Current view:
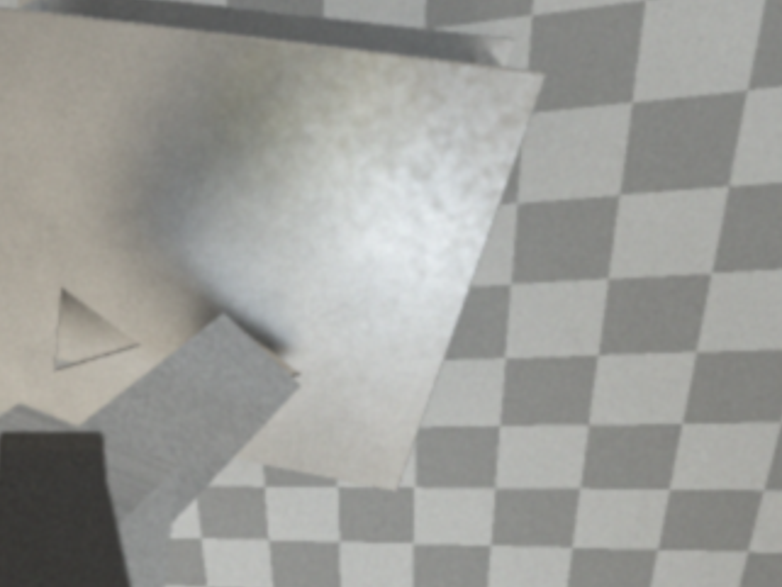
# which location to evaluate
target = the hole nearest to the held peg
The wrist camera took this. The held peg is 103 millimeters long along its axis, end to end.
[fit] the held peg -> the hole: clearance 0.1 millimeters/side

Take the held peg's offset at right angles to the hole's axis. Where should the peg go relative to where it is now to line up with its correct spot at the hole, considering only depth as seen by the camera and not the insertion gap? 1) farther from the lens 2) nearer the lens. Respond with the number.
1
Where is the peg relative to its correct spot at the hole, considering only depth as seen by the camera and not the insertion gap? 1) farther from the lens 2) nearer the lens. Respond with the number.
2
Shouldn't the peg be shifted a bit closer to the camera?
No
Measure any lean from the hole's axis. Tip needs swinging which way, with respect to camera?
Toward the camera.
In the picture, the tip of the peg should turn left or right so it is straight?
left
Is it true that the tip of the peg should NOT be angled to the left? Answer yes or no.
no
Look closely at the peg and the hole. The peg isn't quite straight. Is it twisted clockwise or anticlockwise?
anticlockwise
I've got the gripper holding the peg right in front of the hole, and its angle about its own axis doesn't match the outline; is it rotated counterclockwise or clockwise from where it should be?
It's rotated 3.7° counterclockwise from where it should be.
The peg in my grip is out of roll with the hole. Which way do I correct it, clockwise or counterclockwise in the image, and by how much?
Clockwise, by 3.7°.
